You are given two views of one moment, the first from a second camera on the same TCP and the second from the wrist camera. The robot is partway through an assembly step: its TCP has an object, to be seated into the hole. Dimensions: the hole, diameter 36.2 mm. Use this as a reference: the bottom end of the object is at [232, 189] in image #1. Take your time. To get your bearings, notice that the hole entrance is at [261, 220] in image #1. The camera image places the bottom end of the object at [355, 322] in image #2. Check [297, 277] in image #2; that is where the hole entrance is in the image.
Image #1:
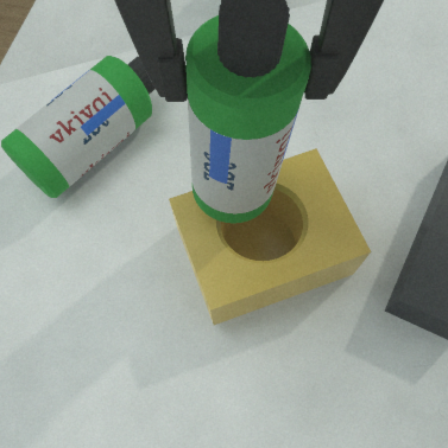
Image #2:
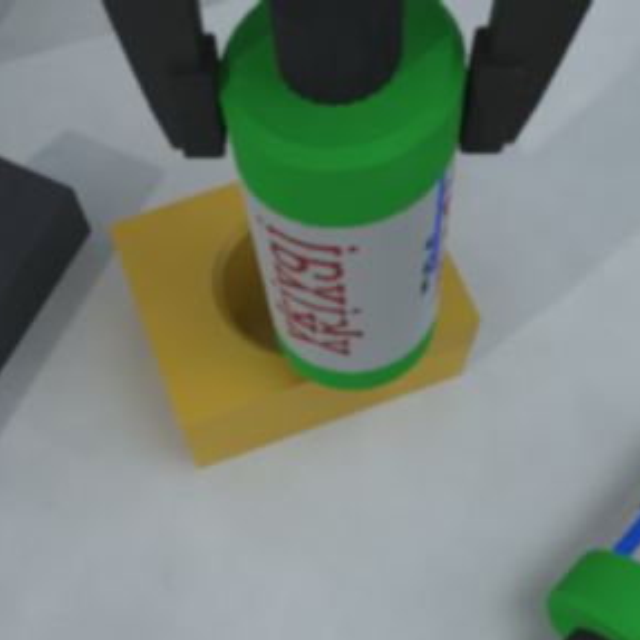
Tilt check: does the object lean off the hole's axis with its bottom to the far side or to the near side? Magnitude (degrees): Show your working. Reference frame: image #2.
If it were straight, the object would be seen about 30° from end-on
It's seen about 30° from end-on
Its tail end leans 30 - 30 = 0°
Answer: 0 degrees
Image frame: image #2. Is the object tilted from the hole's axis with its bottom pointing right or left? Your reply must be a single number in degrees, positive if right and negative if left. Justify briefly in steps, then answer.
Bottom at [355, 322]
50 mm back along its center line: [345, 163]
If it were straight, that would be at [367, 166]
The difference has a component of 22.1 px left
At about 6.12 px/mm, that's 22.1 / 6.12 = 3.6 mm
Its tail end leans asin(3.6 / 50) = 4° that way, so its bottom points right
Answer: 4
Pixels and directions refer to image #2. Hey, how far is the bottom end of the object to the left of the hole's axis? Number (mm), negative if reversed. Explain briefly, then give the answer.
Bottom at [355, 322], hole at [297, 277]
Gap along the axis ≈ 3.7 mm
Pushed straight in, it lands at [354, 330]
Its miss has a component of 57.4 px right
Scale that way ≈ 4.36 px/mm
Offset = 57.4 / 4.36 = 13.2 mm
Answer: -13.2
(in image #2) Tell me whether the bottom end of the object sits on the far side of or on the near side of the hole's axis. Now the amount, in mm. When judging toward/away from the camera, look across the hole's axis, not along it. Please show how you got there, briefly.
Image #2: bottom at [355, 322], hole at [297, 277]
Image #1: bottom at [232, 189], hole at [261, 220]
Let g be the gap along the axis, d the offset away from image #2's camera, and s the offset to the right in image #2
s ≈ 13.2 mm
In image #2 it looks -10.1 mm out along the axis: 0.54 g + 0.84 d - 0.05 s = -10.1
In image #1 it looks 12.2 mm out along the axis: 0.46 g - 0.88 d - 0.11 s = 12.2
Solving: g = 3.7 mm, d = -13.6 mm
Answer: Near side, 13.6 mm
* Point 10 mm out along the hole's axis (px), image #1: [263, 209]
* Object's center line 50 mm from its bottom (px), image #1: [242, 107]
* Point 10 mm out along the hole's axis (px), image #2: [296, 252]
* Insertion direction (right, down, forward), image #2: [0.04, 0.26, 0.97]
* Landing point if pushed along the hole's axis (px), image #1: [232, 193]
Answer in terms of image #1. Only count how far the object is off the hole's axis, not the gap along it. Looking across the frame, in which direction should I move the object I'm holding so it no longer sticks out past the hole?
To the right.
